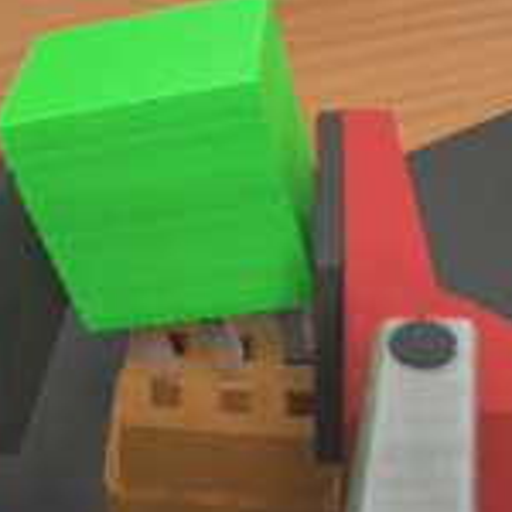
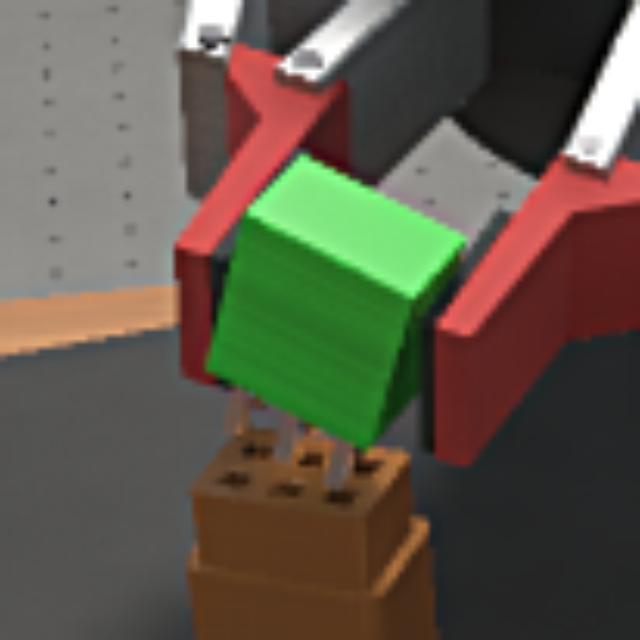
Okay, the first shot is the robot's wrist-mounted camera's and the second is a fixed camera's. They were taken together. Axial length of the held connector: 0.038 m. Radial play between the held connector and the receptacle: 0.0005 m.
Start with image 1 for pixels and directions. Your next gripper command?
Swing the held connector's rear end 19.2 degrees to the right, pivoting on its tip. Turn it 2.9 degrees anticlockwise, as seen from its rear end. Shift the held connector 1 mm nearer to the camera. Then push it straight in.
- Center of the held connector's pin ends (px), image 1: (235, 335)
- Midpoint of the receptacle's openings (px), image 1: (235, 372)
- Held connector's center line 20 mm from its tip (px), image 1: (186, 203)
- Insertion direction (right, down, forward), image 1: [-0.13, 0.77, 0.63]
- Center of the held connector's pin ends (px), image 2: (296, 442)
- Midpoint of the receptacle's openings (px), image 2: (300, 472)
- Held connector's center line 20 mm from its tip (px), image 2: (327, 332)
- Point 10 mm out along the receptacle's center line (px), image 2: (293, 410)
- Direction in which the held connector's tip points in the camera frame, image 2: [-0.30, 0.67, 0.68]
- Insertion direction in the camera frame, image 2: [0.01, 0.79, 0.62]
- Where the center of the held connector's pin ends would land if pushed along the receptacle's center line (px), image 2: (300, 476)
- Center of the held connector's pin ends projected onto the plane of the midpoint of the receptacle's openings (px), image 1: (232, 366)
